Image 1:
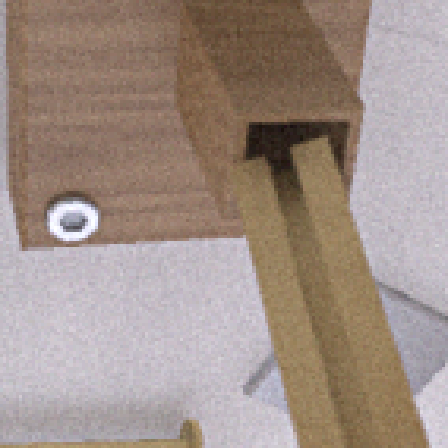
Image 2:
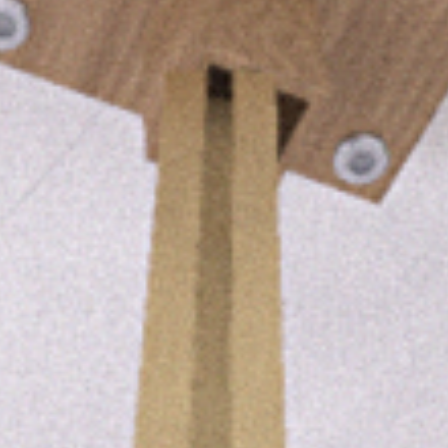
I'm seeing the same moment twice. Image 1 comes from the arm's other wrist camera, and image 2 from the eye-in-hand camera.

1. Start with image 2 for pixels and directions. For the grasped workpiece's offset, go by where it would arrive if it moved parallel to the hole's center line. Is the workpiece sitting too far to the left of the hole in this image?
Yes
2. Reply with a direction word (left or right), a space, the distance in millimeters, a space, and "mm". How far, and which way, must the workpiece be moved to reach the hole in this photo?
right 1.7 mm
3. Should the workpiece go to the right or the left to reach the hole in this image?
The right
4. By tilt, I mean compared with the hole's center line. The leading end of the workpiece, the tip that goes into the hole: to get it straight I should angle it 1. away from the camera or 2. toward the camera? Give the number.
2
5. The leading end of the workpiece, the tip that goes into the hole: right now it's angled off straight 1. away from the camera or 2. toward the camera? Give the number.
1
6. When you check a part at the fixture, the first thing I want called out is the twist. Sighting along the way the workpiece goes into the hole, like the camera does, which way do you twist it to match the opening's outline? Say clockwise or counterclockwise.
clockwise
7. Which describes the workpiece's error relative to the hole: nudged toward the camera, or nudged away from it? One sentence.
It's nudged toward the camera.
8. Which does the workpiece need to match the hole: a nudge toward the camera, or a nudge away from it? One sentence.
It needs a nudge away from the camera.
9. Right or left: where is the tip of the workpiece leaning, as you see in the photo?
right
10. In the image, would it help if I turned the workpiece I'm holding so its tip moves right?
No
